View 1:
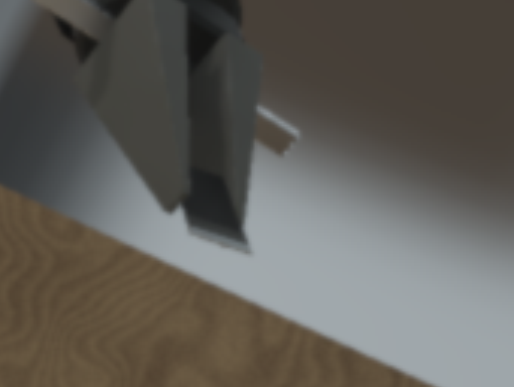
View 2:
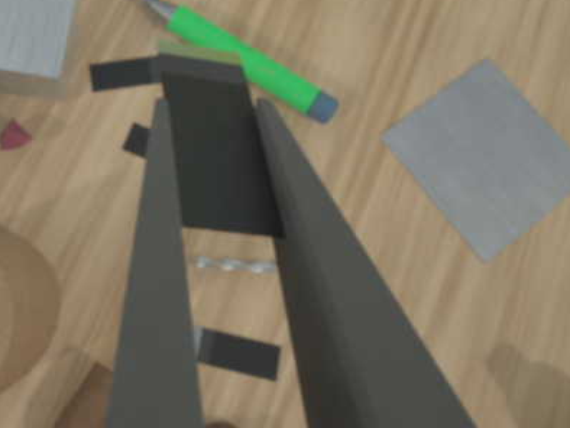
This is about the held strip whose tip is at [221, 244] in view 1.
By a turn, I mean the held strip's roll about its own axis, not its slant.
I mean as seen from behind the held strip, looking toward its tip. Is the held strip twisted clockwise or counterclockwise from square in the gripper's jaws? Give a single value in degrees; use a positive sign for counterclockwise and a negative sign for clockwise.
-12
